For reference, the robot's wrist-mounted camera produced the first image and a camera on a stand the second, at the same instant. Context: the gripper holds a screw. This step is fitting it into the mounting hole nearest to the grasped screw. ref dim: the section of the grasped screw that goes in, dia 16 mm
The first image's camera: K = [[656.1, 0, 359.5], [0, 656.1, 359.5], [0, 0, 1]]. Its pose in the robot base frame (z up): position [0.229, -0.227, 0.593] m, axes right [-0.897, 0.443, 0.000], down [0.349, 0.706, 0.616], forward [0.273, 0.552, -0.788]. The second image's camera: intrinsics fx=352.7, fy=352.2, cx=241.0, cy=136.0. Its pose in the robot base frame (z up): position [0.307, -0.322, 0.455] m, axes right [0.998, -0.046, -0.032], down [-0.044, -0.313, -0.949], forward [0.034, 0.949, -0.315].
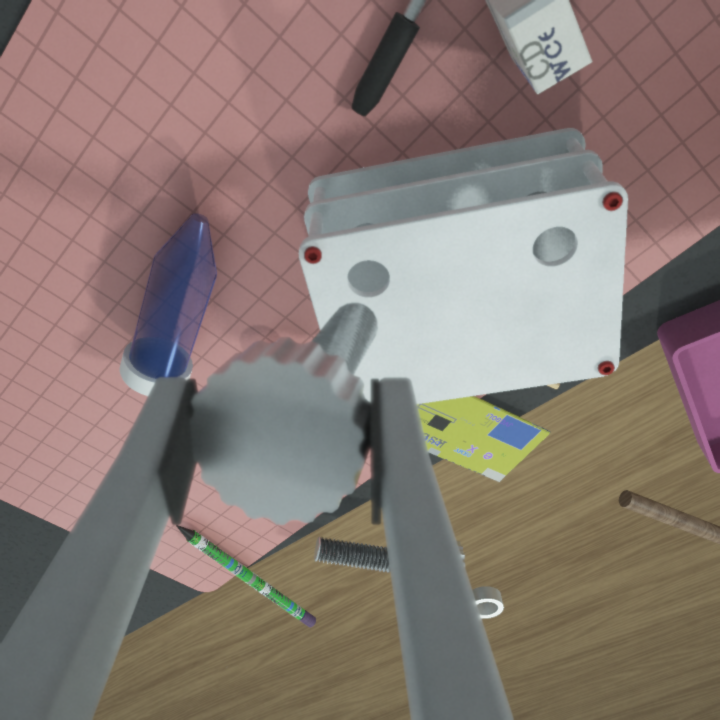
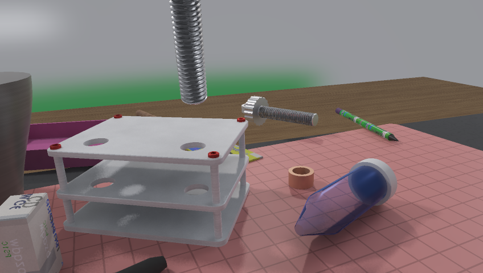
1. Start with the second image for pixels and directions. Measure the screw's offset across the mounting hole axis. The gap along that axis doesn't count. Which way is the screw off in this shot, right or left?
It's off to the right.
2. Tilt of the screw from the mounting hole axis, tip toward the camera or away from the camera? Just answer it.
away
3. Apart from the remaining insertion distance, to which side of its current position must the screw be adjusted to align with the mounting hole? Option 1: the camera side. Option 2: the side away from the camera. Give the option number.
2
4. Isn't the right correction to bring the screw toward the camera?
No
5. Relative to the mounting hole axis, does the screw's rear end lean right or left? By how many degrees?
left, 1°
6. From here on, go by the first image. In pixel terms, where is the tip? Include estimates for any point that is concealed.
x=355, y=324
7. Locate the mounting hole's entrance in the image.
x=368, y=279
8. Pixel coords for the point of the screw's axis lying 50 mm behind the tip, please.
x=321, y=374
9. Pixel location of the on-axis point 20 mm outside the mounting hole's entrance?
x=369, y=308
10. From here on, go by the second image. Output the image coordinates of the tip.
x=194, y=97
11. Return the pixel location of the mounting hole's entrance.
x=193, y=146
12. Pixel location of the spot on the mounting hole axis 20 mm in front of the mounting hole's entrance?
x=190, y=116
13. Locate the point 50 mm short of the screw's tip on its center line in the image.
x=186, y=15
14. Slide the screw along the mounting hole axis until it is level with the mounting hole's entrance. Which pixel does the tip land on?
x=198, y=148
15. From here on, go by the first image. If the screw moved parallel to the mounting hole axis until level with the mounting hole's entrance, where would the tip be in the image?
x=356, y=275
